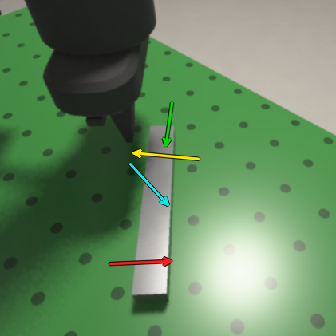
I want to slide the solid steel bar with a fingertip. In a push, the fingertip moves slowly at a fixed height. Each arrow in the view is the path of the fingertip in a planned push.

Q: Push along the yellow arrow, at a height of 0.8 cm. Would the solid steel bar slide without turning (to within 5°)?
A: No
